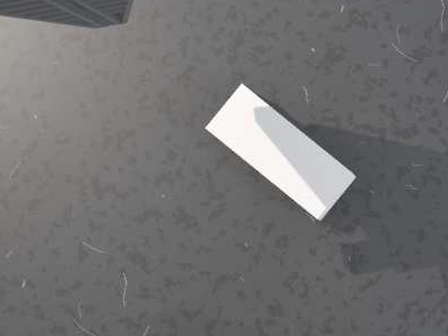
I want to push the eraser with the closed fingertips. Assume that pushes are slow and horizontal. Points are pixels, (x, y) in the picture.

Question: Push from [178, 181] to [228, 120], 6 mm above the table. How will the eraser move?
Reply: It slides, and turns clockwise by about 25° (seen from above).
